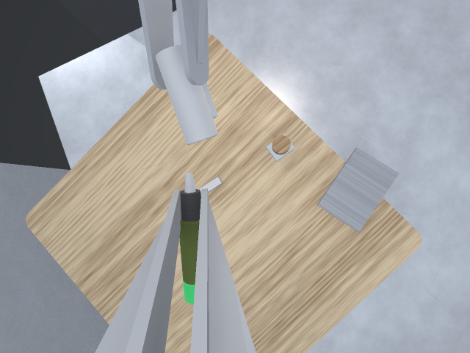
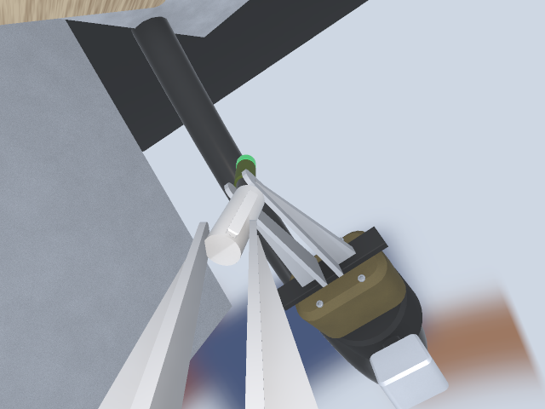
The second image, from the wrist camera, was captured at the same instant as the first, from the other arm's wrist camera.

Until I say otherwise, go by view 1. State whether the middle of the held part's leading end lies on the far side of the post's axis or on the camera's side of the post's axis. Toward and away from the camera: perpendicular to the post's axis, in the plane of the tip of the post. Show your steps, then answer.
View 1: leading end at (202, 140), post at (188, 173)
View 2: leading end at (249, 198), post at (244, 200)
Let g be the gap along the axis, d the offset away from view 1's camera, and s the offset to the right in view 1
s ≈ 6.9 mm
In view 1 it looks 13.8 mm out along the axis: 0.98 g + 0.18 d - 0.01 s = 13.8
In view 2 it looks 2.4 mm across the axis (right is positive): -0.73 d + 0.69 s = 2.4
Solving: g = 13.6 mm, d = 3.2 mm
Answer: Far side
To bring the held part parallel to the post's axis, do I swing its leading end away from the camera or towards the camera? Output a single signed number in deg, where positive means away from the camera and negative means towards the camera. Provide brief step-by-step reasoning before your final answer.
If it were straight, the held part would be seen about 86° from end-on
It's seen about 91° from end-on
Its rear end leans 91 - 86 = 5° away from the camera, so its leading end points towards the camera
Answer: 5
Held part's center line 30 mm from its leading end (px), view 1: (178, 71)
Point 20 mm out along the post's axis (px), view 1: (185, 125)
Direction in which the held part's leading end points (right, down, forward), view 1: [0.32, 0.94, 0.14]
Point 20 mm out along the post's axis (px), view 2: (243, 218)
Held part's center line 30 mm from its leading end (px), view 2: (228, 237)
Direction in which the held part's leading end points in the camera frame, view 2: [0.21, -0.52, 0.83]
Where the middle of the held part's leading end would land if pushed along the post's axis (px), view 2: (249, 187)
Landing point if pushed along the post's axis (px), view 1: (204, 170)
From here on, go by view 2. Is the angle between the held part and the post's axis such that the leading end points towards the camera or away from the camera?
Towards
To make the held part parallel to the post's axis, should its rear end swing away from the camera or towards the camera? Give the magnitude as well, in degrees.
Towards, 8°
